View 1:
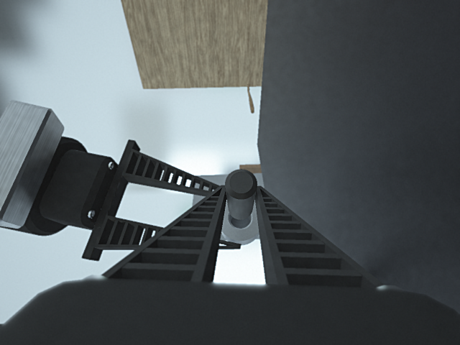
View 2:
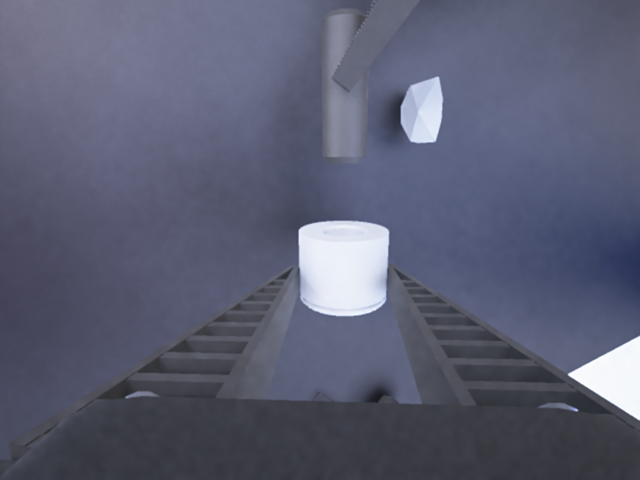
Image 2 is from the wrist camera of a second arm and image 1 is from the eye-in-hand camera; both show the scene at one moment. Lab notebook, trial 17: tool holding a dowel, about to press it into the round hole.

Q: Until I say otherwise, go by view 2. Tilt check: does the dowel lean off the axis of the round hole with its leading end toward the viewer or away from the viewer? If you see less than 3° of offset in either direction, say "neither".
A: neither
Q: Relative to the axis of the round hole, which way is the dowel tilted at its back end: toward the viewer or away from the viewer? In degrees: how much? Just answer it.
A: 0.2° away
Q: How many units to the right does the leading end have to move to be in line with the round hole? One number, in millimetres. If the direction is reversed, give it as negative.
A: 0
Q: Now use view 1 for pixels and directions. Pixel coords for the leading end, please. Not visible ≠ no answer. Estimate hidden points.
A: [240, 208]
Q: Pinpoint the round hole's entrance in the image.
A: [240, 217]
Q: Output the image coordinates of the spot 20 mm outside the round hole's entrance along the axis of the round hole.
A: [240, 209]
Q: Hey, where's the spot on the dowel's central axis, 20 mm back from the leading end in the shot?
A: [240, 197]
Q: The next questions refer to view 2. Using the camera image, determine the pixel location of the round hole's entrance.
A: [343, 230]
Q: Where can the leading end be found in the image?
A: [344, 162]
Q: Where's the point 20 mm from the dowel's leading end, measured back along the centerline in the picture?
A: [344, 95]
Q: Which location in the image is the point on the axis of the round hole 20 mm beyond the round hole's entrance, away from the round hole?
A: [344, 168]
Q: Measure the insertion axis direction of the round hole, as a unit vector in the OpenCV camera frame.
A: [0.01, 0.97, 0.26]
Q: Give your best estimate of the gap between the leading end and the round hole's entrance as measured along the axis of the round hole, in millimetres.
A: 22
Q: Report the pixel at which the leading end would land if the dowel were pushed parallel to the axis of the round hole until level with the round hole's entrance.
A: [343, 230]
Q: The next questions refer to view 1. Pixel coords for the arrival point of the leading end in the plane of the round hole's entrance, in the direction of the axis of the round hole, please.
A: [240, 217]
